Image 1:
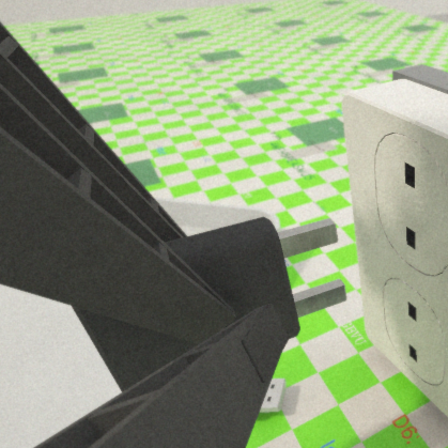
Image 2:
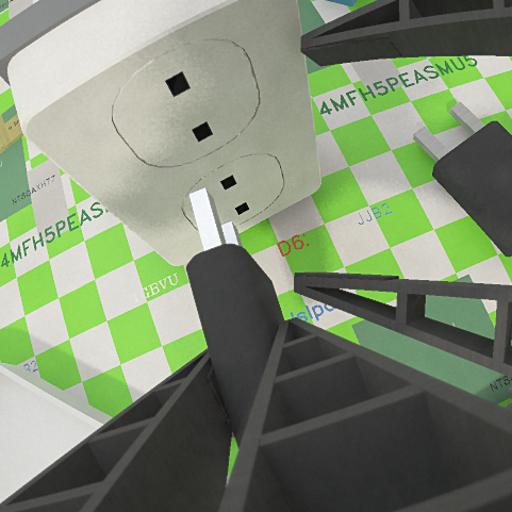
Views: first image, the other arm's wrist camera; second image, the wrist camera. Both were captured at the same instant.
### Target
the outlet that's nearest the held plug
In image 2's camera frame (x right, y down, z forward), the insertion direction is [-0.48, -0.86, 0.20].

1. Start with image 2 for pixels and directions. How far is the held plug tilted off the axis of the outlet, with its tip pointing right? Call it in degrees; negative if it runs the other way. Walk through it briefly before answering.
Tip at x=215, y=211
30 mm back along its center line: x=247, y=322
If it were straight, that would be at x=269, y=313
The difference has a component of 23.3 px left
At about 4.26 px/mm, that's 23.3 / 4.26 = 5.5 mm
Its back end leans asin(5.5 / 30) = 11° that way, so its tip points right
Final answer: +11

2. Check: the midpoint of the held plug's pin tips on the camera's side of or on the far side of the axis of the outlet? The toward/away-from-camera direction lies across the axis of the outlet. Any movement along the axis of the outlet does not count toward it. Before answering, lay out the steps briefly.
Image 2: tip at x=215, y=211, outlet at x=191, y=109
Image 1: tip at x=339, y=260, outlet at x=410, y=208
Let g be the gap along the axis, d the offset away from image 2's camera, and s the offset to the right in image 2
s ≈ -6.8 mm
In image 2 it looks 25.4 mm out along the axis: 0.78 g + 0.62 d + 0.02 s = 25.4
In image 1 it looks 6.2 mm across the axis (down is positive): 0.79 d + 0.62 s = 6.2
Solving: g = 22.3 mm, d = 13.2 mm
Final answer: far side

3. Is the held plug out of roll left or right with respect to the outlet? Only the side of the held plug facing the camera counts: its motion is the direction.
left
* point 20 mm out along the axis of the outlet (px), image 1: x=355, y=232
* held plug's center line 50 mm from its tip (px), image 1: x=160, y=318
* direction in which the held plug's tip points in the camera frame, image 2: [-0.31, -0.93, 0.20]
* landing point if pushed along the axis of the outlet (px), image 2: x=182, y=148
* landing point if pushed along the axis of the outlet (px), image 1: x=397, y=234

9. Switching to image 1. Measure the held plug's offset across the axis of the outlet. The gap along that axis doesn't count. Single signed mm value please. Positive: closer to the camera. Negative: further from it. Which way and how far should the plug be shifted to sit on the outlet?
13.6

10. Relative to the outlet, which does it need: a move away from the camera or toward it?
toward

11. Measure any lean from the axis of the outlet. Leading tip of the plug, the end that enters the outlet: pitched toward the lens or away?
Toward the lens

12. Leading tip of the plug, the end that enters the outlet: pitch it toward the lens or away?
Away
